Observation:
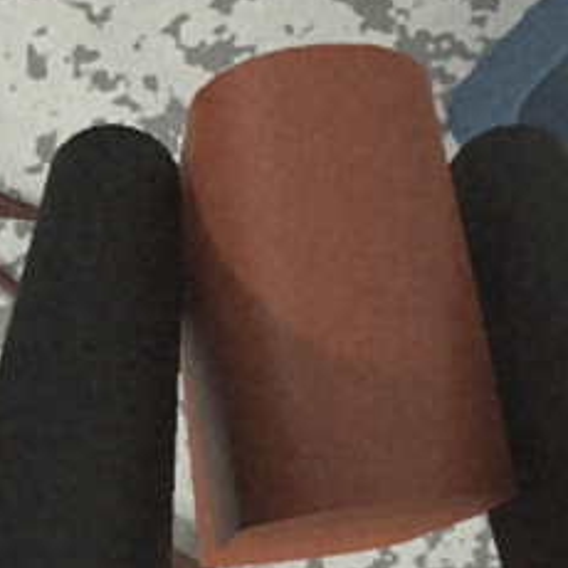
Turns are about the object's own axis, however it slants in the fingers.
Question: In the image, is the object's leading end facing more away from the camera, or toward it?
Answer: away
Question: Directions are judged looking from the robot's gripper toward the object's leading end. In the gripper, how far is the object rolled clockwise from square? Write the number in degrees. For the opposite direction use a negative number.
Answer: 5.8
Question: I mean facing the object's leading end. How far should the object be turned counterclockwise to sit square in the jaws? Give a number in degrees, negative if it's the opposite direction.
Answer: -5.8
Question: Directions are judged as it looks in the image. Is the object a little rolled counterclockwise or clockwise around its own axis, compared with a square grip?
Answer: clockwise
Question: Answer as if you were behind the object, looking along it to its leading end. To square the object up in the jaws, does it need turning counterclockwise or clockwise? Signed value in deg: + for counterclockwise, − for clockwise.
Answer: 5.8
